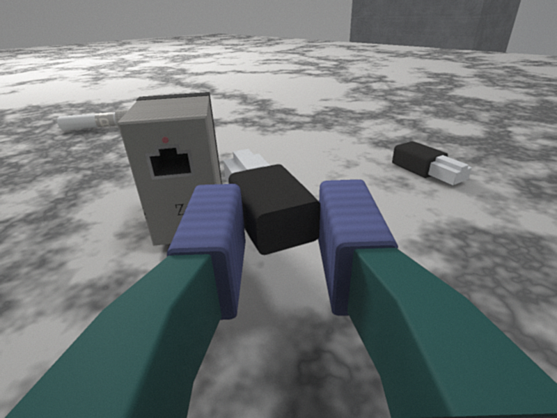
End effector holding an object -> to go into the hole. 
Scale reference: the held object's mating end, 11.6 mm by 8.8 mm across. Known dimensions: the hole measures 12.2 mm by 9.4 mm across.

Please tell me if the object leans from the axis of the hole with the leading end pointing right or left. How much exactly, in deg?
left, 13 degrees
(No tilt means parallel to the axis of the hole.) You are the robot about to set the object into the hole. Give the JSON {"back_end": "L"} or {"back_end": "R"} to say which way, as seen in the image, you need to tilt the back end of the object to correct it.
{"back_end": "L"}
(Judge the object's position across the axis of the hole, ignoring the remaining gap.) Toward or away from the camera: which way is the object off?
Toward the camera
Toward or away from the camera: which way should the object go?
Away from the camera
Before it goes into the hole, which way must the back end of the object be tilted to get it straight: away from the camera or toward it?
The back end must be tilted 3° away from the camera.
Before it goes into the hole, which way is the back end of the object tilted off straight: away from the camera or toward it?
The back end is tilted 3° toward the camera.
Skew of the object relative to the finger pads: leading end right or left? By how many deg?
left, 21 degrees
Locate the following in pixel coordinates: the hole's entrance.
(170, 164)
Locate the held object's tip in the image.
(241, 166)
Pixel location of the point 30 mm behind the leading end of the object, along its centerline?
(276, 211)
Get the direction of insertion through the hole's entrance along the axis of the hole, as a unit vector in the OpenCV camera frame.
[-0.15, -0.51, 0.85]
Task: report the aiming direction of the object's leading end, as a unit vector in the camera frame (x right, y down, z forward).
[-0.37, -0.47, 0.80]
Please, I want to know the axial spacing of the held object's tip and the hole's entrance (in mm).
8.5 mm
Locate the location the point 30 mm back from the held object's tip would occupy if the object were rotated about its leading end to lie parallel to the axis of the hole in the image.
(249, 215)
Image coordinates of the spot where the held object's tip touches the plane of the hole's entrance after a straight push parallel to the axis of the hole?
(240, 156)
